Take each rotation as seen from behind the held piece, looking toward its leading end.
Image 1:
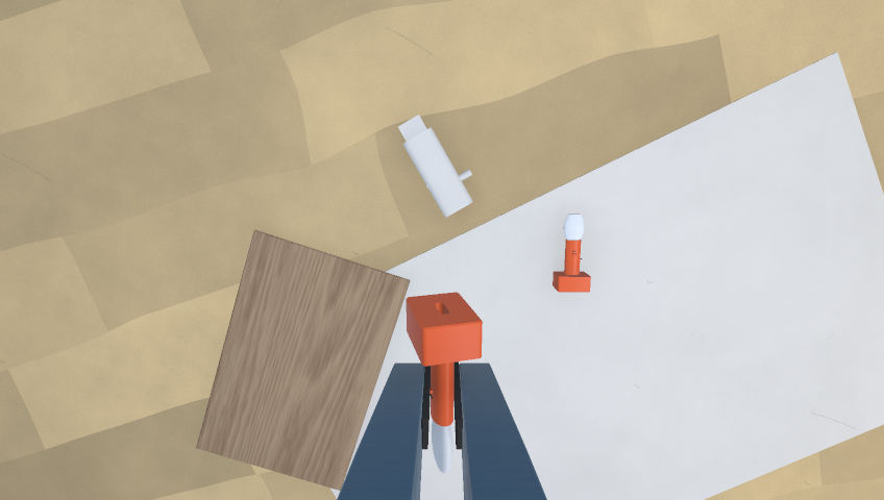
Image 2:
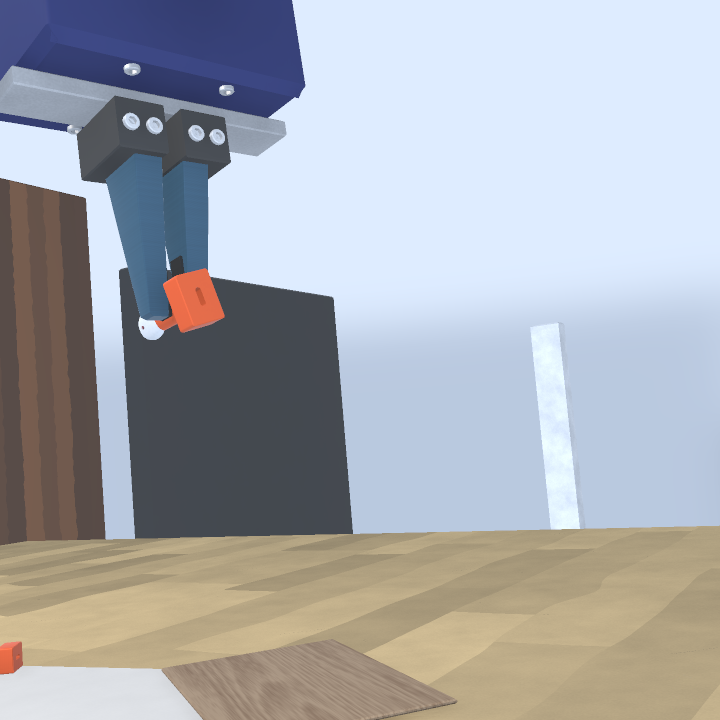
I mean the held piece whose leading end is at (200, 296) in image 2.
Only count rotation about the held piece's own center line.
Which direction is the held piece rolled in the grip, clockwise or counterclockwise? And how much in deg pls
15° clockwise
